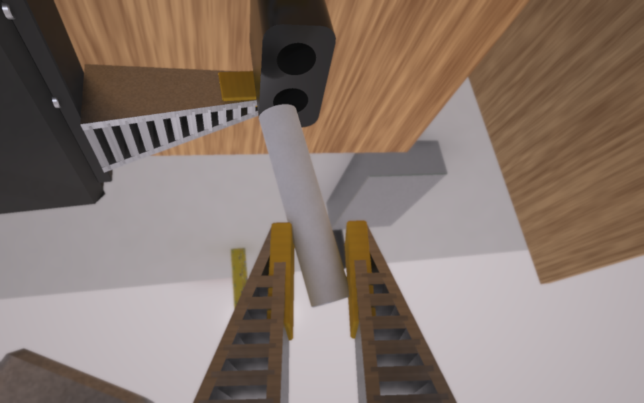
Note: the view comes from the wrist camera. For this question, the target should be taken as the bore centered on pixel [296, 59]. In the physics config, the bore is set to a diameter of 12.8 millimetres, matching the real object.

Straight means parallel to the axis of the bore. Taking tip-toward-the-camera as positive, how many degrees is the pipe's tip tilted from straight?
18 degrees

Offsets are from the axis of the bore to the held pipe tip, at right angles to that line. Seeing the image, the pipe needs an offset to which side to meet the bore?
The right

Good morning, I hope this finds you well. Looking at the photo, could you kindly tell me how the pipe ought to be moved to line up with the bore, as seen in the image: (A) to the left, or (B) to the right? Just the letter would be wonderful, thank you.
B

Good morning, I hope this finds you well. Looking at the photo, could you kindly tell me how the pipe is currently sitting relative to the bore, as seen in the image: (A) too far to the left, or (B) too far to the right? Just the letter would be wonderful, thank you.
A

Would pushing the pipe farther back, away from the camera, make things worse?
Yes

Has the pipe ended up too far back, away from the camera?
Yes

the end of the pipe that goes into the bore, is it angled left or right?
left

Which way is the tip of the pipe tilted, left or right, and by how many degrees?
Left, 6 degrees
